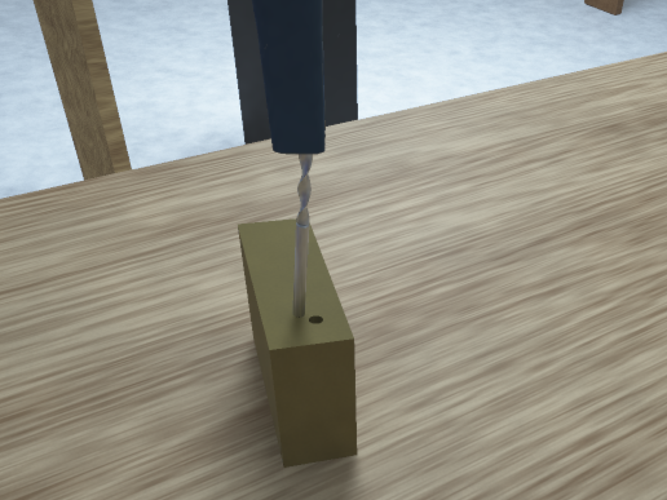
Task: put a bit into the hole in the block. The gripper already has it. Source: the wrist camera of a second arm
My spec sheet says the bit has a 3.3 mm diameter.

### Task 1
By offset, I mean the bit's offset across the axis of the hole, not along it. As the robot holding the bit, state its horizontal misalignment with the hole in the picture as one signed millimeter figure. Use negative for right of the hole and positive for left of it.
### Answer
+4.5 mm
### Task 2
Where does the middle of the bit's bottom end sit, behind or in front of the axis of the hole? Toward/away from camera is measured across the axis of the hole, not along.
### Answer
Behind
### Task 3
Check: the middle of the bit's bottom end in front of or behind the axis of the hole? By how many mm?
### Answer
2.4 mm behind
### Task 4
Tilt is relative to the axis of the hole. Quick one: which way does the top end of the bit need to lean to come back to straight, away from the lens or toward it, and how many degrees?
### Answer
Away from the lens, 3°
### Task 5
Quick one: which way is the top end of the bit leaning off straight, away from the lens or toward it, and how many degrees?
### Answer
Toward the lens, 3°
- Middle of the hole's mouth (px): [315, 319]
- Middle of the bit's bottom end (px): [298, 314]
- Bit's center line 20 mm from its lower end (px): [301, 249]
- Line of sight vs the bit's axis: 53 degrees
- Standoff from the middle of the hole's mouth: 0.3 mm
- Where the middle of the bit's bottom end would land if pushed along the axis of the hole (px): [298, 315]
